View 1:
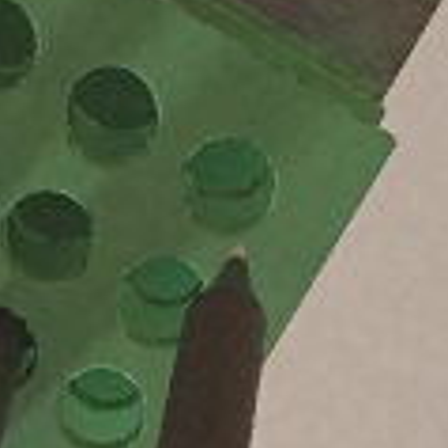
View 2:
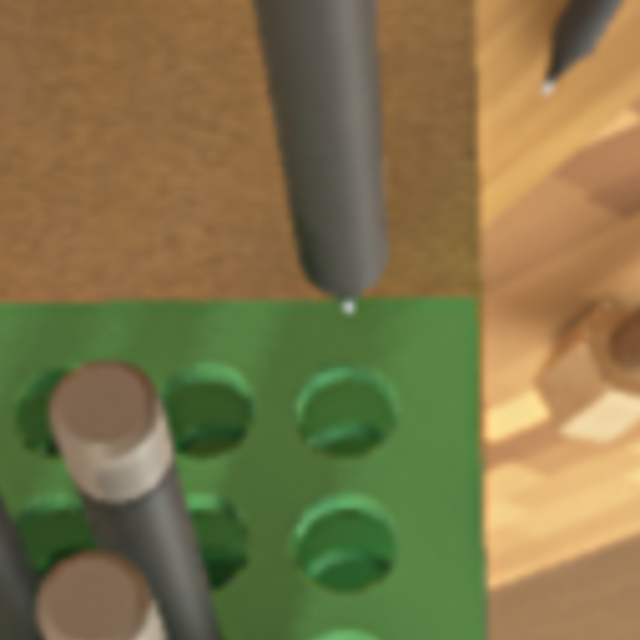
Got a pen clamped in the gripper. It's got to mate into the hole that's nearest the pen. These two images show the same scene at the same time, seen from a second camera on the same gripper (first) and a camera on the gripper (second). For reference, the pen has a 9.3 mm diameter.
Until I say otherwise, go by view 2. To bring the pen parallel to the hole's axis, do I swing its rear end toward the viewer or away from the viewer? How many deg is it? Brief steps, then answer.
If it were straight, the pen would be seen about 28° from end-on
It's seen about 17° from end-on
Its rear end leans 28 - 17 = 11° toward the viewer, so its leading end points away from the viewer
Final answer: away, 11 deg
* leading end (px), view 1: x=239, y=249
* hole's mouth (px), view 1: x=228, y=186
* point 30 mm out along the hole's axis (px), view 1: x=230, y=252
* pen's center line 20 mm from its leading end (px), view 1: x=224, y=330
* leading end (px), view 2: x=348, y=305
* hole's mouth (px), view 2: x=346, y=410
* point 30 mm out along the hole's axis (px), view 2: x=337, y=293
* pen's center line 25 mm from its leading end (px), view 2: x=340, y=233
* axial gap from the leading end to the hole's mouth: 26.9 mm
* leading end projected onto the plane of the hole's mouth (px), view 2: x=355, y=409
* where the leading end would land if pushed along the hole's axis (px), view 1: x=236, y=190
